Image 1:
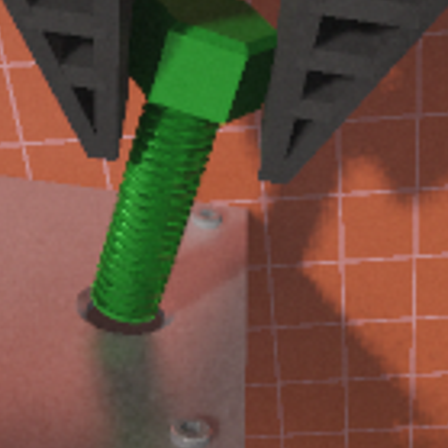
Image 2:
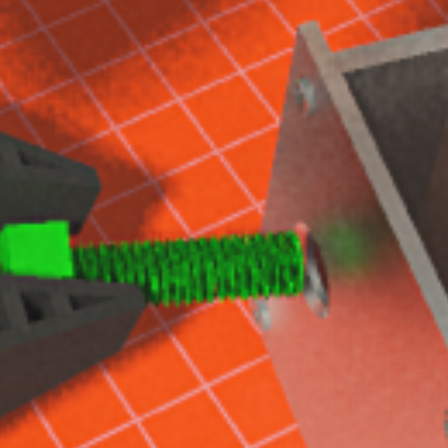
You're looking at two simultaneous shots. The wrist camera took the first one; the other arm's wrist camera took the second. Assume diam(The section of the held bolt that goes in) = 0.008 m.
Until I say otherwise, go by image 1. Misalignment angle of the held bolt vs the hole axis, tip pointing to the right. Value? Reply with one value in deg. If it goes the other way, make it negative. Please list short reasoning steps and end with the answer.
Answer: Tip at [124, 302]
30 mm back along its center line: [201, 51]
If it were straight, that would be at [145, 33]
The difference has a component of 56.4 px to the right
At about 10.67 px/mm, that's 56.4 / 10.67 = 5.3 mm
Its back end leans asin(5.3 / 30) = 10° that way, so its tip points to the left
Answer: -10
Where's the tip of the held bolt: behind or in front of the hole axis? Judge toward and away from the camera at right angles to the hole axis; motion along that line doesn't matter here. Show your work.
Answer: Image 1: tip at [124, 302], hole at [126, 306]
Image 2: tip at [296, 263], hole at [310, 271]
Let g be the gap along the axis, d the offset away from image 1's camera, and s the offset to the right in image 1
s ≈ -0.2 mm
In image 1 it looks 0.4 mm out along the axis: 0.84 g + 0.54 d = 0.4
In image 2 it looks -1.2 mm across the axis (down is positive): 0.54 d - 0.84 s = -1.2
Solving: g = 2.1 mm, d = -2.5 mm
Answer: In front
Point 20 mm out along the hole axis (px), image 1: [139, 143]
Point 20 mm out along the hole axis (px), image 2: [146, 312]
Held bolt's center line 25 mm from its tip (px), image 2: [80, 278]
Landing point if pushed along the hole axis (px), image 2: [314, 259]
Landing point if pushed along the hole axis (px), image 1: [122, 318]
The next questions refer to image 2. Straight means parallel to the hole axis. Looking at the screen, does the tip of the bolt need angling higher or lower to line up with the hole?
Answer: Higher
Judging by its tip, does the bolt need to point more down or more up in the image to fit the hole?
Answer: up
